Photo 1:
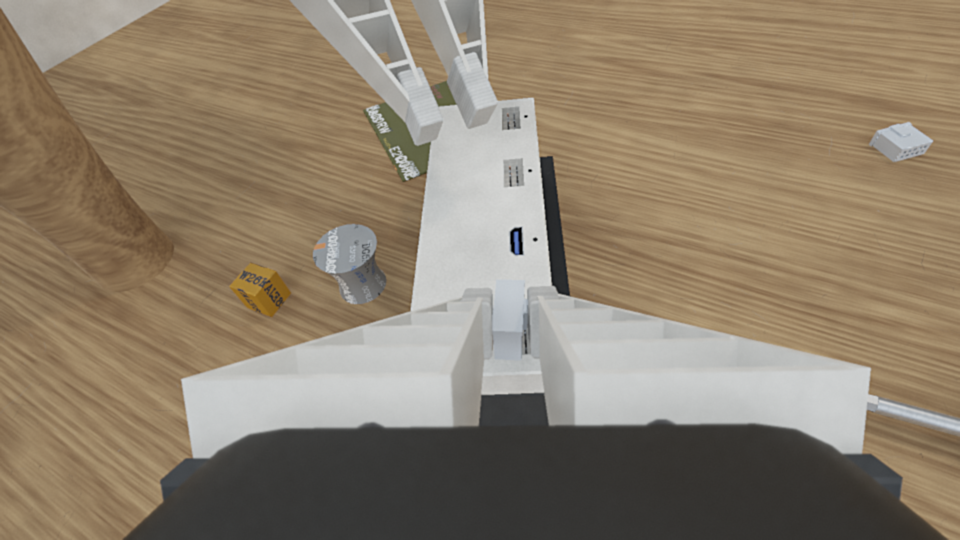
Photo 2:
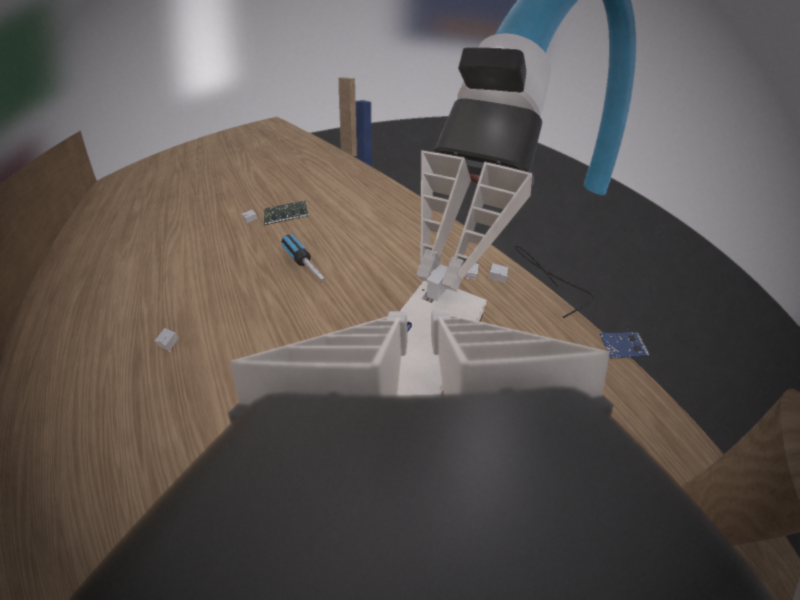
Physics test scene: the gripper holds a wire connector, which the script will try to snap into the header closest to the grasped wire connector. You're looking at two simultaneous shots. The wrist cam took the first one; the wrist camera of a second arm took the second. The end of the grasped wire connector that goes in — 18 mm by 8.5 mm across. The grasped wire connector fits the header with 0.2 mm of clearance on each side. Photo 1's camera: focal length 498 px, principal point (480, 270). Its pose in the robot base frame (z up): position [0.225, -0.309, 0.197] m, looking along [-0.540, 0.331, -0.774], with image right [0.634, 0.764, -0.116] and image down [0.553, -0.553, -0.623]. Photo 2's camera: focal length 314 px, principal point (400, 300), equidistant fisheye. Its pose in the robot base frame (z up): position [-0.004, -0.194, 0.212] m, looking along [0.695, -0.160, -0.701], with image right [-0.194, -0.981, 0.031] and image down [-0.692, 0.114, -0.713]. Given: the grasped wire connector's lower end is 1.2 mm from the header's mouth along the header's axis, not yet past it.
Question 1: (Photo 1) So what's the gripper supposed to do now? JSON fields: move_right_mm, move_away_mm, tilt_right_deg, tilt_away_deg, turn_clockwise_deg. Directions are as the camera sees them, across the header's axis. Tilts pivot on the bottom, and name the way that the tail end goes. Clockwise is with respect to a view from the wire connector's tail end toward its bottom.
{"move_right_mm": 3.7, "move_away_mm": 2.6, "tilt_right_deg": -3, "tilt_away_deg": -2, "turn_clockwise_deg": -5}

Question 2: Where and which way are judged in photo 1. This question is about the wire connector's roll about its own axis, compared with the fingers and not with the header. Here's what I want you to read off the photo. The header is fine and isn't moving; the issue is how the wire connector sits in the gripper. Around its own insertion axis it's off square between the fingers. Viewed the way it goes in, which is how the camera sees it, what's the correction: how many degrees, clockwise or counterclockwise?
5 degrees counterclockwise

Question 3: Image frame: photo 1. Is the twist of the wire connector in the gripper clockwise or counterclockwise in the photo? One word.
clockwise
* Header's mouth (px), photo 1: (520, 330)
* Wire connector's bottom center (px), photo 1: (509, 336)
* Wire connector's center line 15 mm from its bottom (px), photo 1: (508, 308)
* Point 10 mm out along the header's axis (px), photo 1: (518, 313)
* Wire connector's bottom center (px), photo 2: (438, 291)
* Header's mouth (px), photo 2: (431, 293)
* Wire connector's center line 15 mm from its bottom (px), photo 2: (439, 276)
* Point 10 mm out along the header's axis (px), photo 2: (433, 283)
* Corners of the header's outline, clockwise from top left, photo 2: (431, 284), (442, 288), (432, 303), (421, 298)
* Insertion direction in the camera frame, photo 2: [-0.03, 0.71, 0.70]
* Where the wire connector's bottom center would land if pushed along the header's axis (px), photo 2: (437, 292)
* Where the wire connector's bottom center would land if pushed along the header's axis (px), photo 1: (510, 338)

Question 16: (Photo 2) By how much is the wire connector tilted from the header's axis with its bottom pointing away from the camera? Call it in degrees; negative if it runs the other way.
+1
